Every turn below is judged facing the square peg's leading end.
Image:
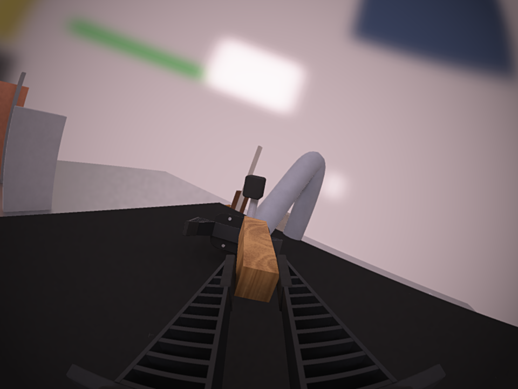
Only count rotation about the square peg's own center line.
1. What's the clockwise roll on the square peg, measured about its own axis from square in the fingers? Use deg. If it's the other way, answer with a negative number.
-16.1
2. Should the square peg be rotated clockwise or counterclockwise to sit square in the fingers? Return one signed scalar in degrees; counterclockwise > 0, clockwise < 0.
-16.1
